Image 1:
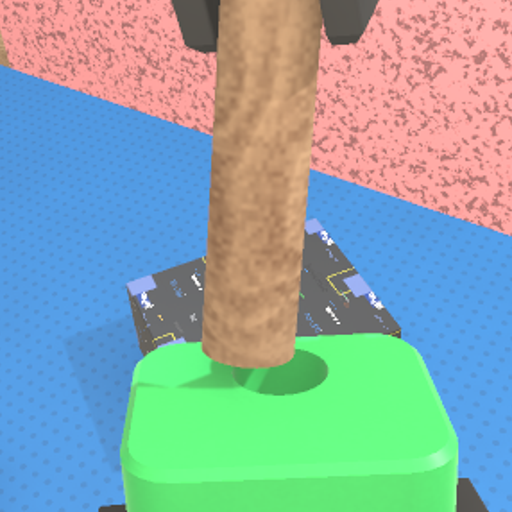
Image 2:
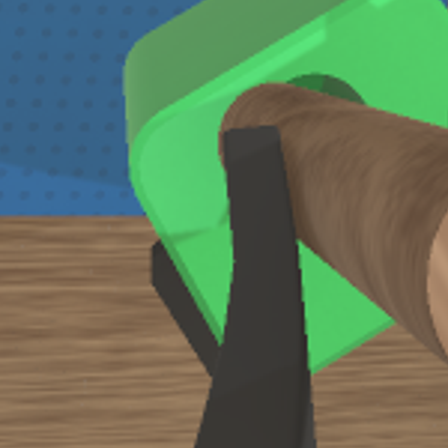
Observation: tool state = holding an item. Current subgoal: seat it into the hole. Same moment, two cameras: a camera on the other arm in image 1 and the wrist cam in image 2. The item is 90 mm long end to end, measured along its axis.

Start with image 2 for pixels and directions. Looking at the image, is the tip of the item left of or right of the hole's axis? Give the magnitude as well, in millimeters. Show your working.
Tip at (275, 142), hole at (315, 133)
Gap along the axis ≈ 2.4 mm
Pushed straight in, it lands at (273, 137)
Its miss has a component of 41.9 px left
Scale that way ≈ 8.68 px/mm
Offset = 41.9 / 8.68 = 4.8 mm
So: Left, 4.8 mm

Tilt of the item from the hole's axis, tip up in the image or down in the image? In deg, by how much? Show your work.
Tip at (275, 142)
50 mm back along its center line: (376, 195)
If it were straight, that would be at (346, 291)
The difference has a component of 92.3 px up in the image
At about 12.82 px/mm, that's 92.3 / 12.82 = 7.2 mm
Its rear end leans asin(7.2 / 50) = 8° that way, so its tip points down in the image
So: Down, 8°

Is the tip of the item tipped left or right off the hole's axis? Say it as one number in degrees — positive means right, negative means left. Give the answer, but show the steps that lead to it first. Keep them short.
Tip at (275, 142)
50 mm back along its center line: (376, 195)
If it were straight, that would be at (346, 291)
The difference has a component of 32.2 px right
At about 12.39 px/mm, that's 32.2 / 12.39 = 2.6 mm
Its rear end leans asin(2.6 / 50) = 3° that way, so its tip points left
So: -3

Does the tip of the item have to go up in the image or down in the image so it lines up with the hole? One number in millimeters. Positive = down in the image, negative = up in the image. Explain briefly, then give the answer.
Tip at (275, 142), hole at (315, 133)
Gap along the axis ≈ 2.4 mm
Pushed straight in, it lands at (273, 137)
Its miss has a component of 3.3 px down in the image
Scale that way ≈ 8.91 px/mm
Offset = 3.3 / 8.91 = 0.4 mm
So: -0.4
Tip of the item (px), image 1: (247, 349)
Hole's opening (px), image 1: (280, 370)
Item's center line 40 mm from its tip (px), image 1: (267, 63)
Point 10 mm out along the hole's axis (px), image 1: (277, 306)
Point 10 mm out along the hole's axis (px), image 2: (327, 154)
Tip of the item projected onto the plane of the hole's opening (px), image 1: (248, 364)
